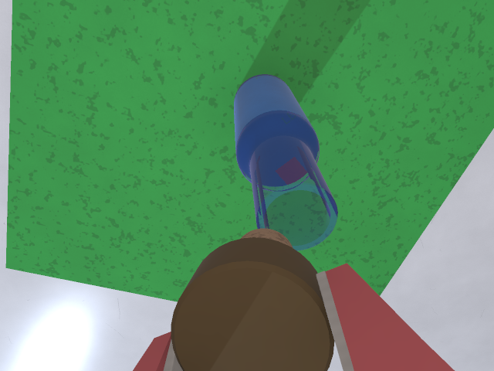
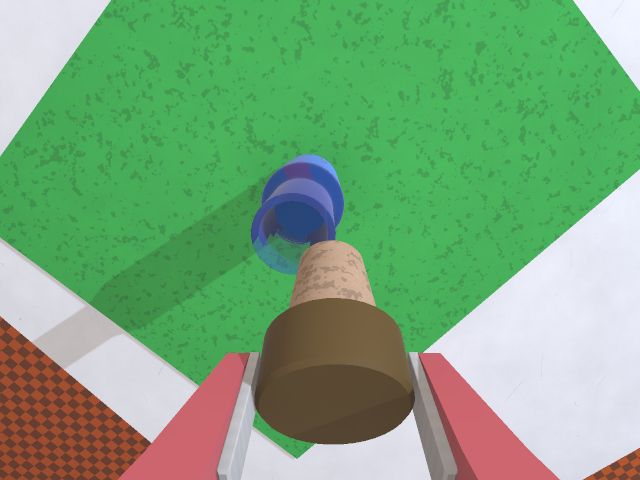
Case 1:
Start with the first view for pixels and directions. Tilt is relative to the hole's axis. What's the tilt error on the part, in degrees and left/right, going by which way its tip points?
5° right
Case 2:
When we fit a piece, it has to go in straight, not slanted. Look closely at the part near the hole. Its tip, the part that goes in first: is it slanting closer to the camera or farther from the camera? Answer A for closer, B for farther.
B
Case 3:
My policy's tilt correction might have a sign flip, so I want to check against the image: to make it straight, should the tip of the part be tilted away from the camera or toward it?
The tip should be tilted toward the camera.
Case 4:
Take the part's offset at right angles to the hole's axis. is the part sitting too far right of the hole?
no
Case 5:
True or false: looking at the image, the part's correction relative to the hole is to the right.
True
